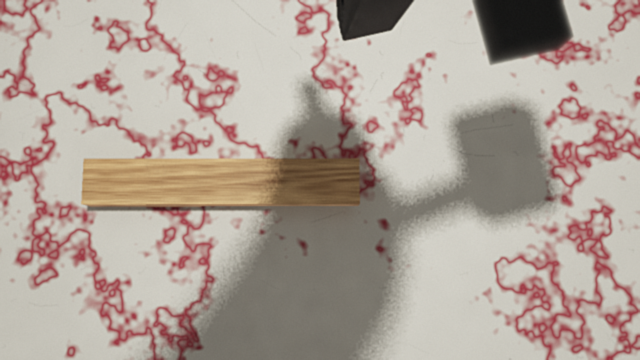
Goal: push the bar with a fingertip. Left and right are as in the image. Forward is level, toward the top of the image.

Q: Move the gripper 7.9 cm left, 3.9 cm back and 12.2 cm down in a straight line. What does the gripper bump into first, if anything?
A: The bar
